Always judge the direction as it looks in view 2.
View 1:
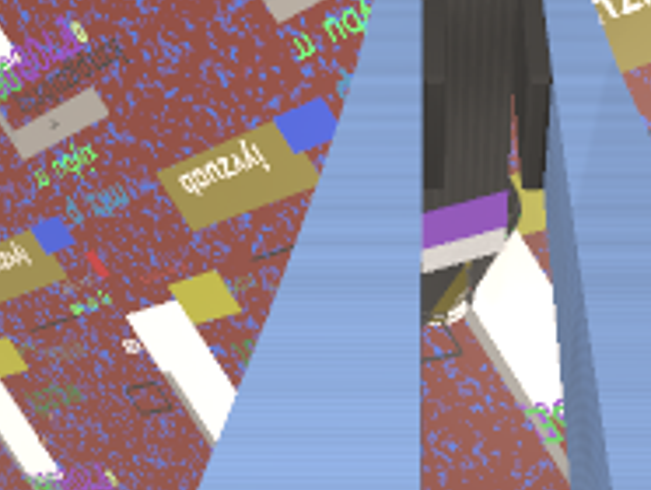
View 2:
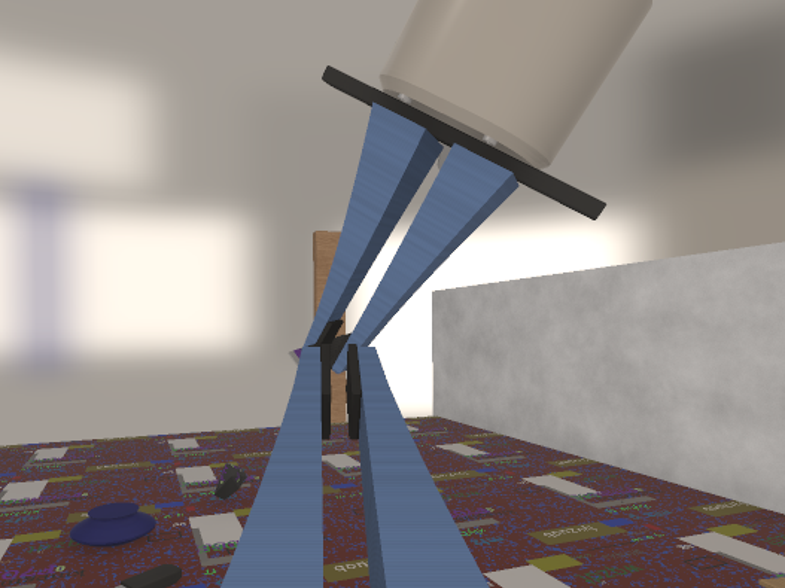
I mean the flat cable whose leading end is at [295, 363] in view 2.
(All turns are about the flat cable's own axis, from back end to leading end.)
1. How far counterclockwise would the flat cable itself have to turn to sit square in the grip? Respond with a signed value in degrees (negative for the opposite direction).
20
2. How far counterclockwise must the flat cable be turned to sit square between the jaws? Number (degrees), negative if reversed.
20
